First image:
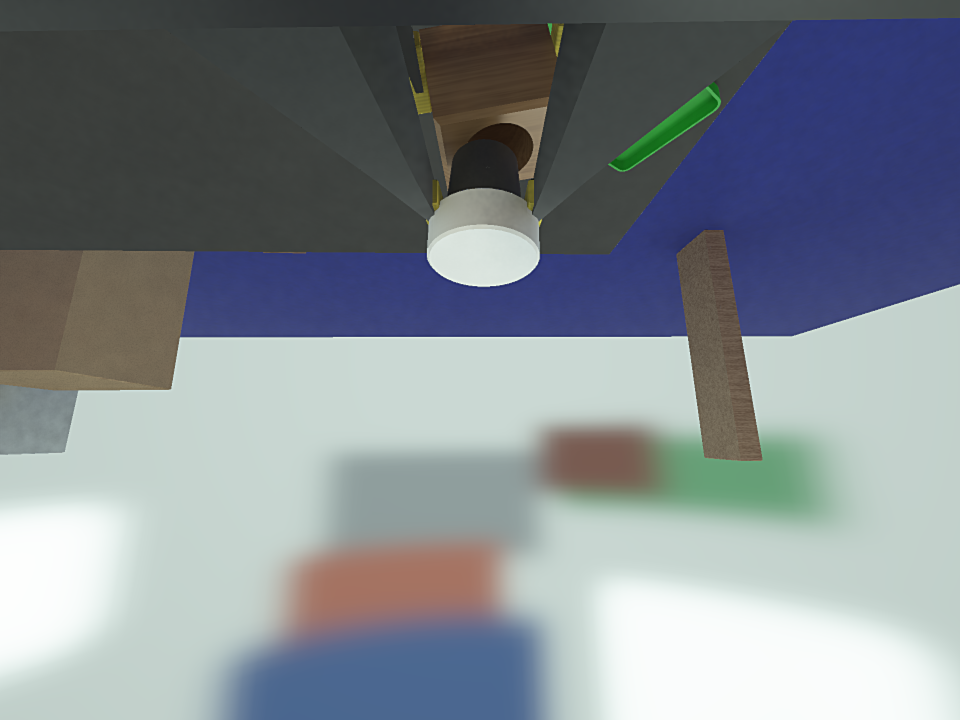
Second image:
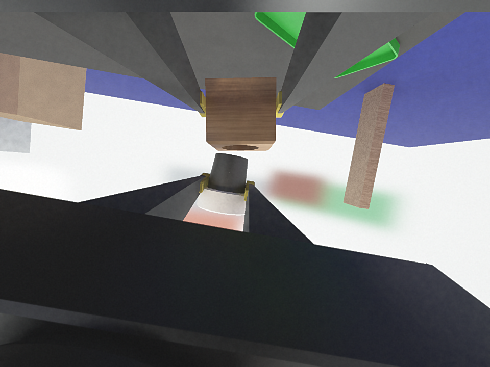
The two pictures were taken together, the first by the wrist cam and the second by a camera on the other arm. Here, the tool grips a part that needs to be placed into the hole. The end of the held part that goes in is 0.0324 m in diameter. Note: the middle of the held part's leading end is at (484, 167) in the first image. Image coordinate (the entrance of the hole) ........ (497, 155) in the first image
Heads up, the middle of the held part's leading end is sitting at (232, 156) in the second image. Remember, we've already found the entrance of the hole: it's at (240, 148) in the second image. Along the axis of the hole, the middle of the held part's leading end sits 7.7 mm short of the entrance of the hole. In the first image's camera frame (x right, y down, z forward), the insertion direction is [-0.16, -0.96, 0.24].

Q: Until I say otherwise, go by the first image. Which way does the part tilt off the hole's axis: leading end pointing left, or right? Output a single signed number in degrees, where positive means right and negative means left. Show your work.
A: Leading end at (484, 167)
30 mm back along its center line: (483, 226)
If it were straight, that would be at (496, 226)
The difference has a component of 12.4 px left
At about 2.4 px/mm, that's 12.4 / 2.4 = 5.2 mm
Its rear end leans asin(5.2 / 30) = 10° that way, so its leading end points right
So: 10
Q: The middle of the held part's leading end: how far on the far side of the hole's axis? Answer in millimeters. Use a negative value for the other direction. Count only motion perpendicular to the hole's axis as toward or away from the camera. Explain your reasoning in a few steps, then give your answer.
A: The first image: leading end at (484, 167), hole at (497, 155)
The second image: leading end at (232, 156), hole at (240, 148)
Let g be the gap along the axis, d the offset away from the first image's camera, and s the offset to the right in the first image
s ≈ -6.7 mm
In the first image it looks 3.1 mm out along the axis: 0.74 g + 0.68 d + 0.02 s = 3.1
In the second image it looks 7.3 mm out along the axis: 0.99 g + 0.14 d - 0.03 s = 7.3
Solving: g = 7.7 mm, d = -3.6 mm
So: -3.6
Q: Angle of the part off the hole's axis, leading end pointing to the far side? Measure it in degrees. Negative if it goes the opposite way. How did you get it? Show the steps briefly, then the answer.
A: If it were straight, the part would be seen about 49° from end-on
It's seen about 46° from end-on
Its rear end leans 49 - 46 = 3° to the near side, so its leading end points to the far side
So: 3
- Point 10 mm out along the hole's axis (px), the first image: (501, 173)
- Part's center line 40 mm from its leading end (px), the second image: (224, 201)
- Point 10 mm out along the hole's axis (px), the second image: (240, 159)
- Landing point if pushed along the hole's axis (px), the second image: (232, 147)
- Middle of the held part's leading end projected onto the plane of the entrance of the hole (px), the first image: (481, 152)
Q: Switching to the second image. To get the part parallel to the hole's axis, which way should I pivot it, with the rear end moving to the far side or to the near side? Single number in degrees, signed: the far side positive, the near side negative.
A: 1
